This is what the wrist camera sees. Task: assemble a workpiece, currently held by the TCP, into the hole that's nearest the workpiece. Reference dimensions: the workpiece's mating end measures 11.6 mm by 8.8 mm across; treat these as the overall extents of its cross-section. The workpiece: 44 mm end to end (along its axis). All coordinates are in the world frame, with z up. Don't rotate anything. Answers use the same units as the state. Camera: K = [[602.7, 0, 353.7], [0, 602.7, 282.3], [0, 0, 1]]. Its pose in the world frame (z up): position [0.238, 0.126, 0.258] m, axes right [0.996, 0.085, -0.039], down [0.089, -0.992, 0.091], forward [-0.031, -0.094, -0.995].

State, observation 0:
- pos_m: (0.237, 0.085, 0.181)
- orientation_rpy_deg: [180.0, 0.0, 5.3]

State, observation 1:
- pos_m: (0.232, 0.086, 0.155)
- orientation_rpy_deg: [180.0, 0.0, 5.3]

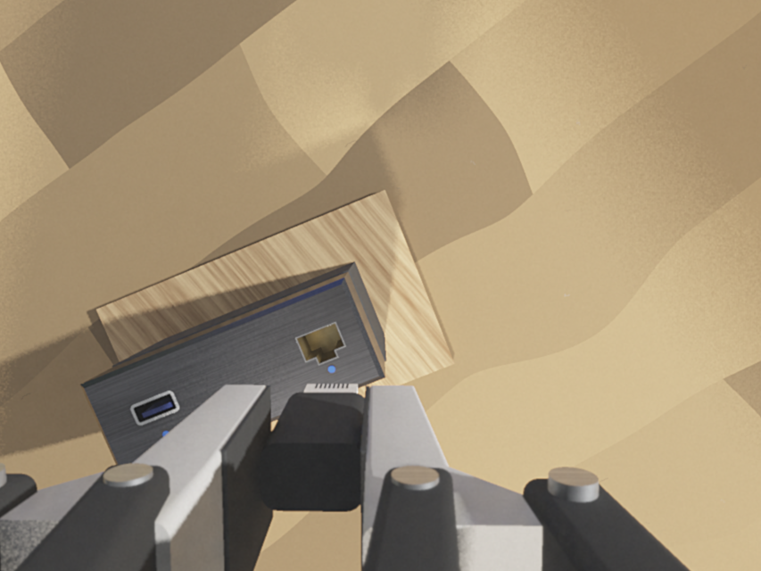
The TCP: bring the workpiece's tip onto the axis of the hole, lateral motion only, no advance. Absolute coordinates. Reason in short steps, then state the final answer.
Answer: Now at (0.232, 0.086, 0.155)
Move by (-0.007, 0.005, 0.000)
x: 0.232 - 0.007 = 0.225
y: 0.086 + 0.005 = 0.091
z: 0.155 + 0.000 = 0.155
Answer: (0.225, 0.091, 0.155)
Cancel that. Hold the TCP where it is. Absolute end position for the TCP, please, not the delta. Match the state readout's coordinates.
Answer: (0.232, 0.086, 0.155)
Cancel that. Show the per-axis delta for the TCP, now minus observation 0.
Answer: (-0.005, 0.001, -0.026)
